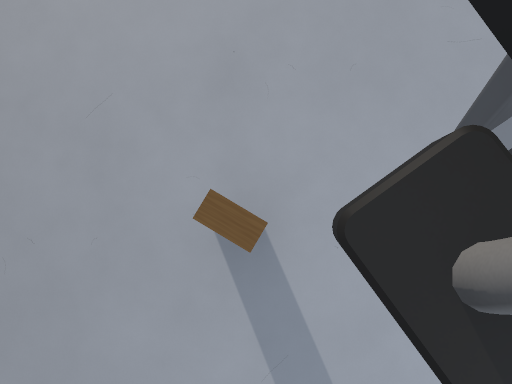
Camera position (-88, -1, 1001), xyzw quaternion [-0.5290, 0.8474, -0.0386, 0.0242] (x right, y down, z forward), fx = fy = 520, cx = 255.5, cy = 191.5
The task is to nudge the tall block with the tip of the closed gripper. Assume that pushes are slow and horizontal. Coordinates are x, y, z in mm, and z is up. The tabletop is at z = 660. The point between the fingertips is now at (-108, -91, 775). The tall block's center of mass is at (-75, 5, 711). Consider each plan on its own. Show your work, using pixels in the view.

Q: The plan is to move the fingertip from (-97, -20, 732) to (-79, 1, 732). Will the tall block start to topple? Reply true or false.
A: Center of mass: (234, 223)
Path: (295, 238) to (243, 225)
The push is 72 mm up, and the edge of the base is 17 mm past the center of mass.
Tipping takes table friction over about 0.2, and most tables have more.
Answer: true

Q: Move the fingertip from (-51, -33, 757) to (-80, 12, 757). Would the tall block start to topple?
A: Center of mass: (234, 223)
Path: (280, 138) to (221, 236)
The push is 97 mm up, and the edge of the base is 8 mm past the center of mass.
Tipping takes table friction over about 0.1, and most tables have more.
Answer: Yes
